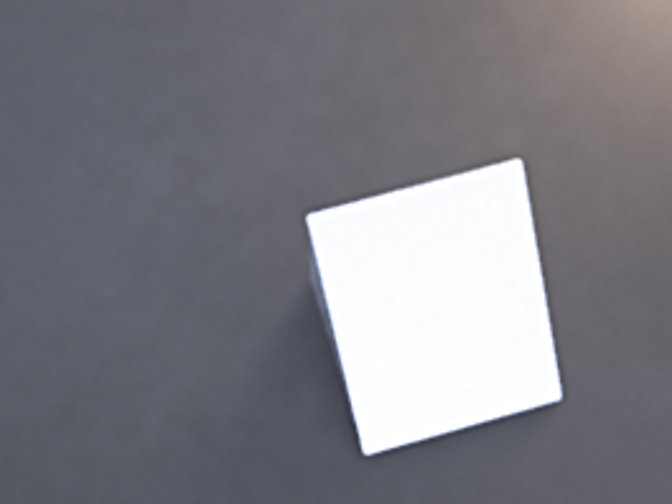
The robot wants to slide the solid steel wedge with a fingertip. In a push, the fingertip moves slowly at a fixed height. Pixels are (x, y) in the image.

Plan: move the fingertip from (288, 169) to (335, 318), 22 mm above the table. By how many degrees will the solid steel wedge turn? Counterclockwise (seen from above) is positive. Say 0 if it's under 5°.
39
